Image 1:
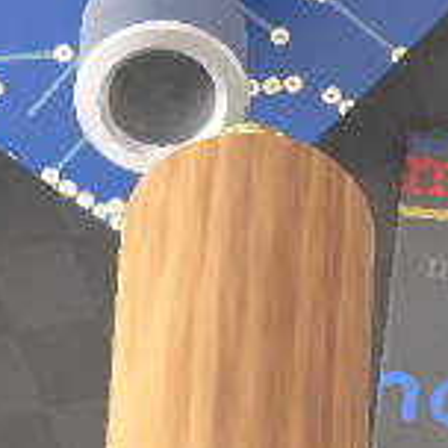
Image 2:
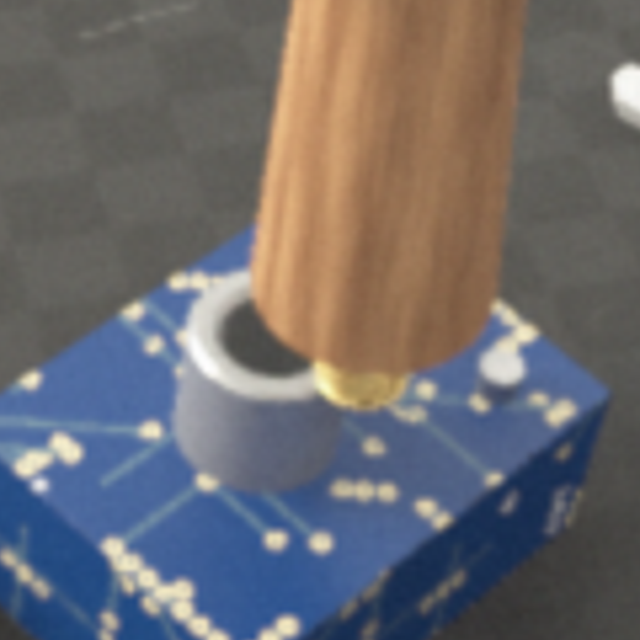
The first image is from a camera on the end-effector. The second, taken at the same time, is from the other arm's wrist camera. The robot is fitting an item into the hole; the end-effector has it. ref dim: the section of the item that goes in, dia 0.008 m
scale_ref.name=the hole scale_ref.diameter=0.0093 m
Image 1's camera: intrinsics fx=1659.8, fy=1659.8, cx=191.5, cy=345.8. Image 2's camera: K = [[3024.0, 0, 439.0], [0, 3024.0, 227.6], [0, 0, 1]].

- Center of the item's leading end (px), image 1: [251, 160]
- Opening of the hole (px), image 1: [162, 103]
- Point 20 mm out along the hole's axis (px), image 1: [160, 234]
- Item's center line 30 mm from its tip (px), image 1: [240, 381]
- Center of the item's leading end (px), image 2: [361, 375]
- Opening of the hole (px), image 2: [275, 330]
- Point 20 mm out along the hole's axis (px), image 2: [305, 171]
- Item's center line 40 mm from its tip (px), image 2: [406, 36]
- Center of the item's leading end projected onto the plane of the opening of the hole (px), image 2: [359, 385]
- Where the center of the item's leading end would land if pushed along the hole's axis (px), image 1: [250, 152]
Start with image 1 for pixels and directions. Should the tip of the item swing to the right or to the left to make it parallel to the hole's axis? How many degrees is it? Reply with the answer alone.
Left, 3 degrees
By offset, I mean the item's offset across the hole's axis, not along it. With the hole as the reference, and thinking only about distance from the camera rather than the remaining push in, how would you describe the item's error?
Further from the camera than the target
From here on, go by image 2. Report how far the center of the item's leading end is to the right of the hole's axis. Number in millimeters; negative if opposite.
+7.9
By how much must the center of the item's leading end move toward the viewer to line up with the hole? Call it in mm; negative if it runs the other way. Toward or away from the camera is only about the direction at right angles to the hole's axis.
-4.1
